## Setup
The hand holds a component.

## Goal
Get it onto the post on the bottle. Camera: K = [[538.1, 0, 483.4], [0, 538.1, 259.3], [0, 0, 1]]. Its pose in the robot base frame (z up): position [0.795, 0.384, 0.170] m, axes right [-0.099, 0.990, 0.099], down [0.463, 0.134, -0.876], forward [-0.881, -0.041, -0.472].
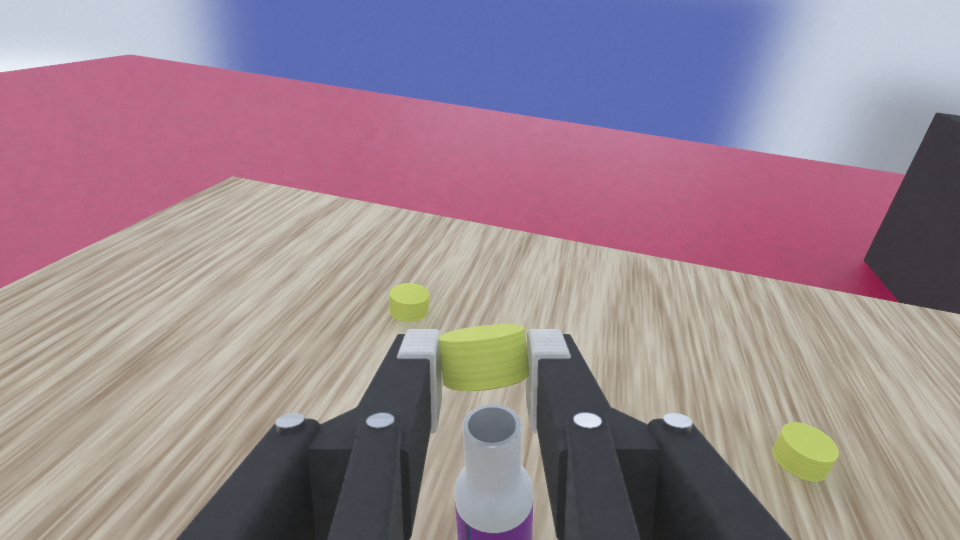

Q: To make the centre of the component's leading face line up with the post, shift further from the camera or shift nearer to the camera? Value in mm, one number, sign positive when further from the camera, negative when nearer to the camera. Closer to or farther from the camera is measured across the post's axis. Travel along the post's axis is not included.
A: -1
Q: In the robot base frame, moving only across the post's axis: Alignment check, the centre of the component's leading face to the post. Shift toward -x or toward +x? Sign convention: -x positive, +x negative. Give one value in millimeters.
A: -1
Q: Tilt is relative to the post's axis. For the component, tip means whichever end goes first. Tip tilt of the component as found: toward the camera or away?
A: As found, the tip is tilted 26.0° toward the camera.
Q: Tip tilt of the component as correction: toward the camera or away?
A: As correction, the tip should be tilted 26.0° away from the camera.
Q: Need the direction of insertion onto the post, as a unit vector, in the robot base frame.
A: [0.00, 0.13, -0.99]
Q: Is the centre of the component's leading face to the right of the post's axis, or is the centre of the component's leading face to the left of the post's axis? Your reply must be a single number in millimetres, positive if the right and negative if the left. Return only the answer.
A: -1
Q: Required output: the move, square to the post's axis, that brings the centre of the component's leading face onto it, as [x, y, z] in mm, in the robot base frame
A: [0.7, 1.1, 0.1]
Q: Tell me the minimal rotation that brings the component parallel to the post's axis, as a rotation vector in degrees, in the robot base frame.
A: [-8, 25, 3]
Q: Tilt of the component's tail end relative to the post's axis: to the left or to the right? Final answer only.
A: Left
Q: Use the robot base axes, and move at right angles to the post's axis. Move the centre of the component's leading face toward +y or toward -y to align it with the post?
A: +y
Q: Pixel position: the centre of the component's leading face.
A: (486, 378)
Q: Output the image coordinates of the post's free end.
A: (491, 424)
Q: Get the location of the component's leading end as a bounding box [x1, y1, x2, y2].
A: [443, 367, 529, 391]
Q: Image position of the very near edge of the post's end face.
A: (492, 447)
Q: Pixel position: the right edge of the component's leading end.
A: (529, 373)
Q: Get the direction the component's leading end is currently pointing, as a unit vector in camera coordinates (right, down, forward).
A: [0.12, 0.99, 0.03]
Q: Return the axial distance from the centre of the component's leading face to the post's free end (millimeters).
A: 14 mm
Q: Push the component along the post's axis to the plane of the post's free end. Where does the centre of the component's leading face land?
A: (488, 422)
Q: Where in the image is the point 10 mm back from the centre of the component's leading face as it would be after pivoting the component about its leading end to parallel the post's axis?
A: (485, 345)
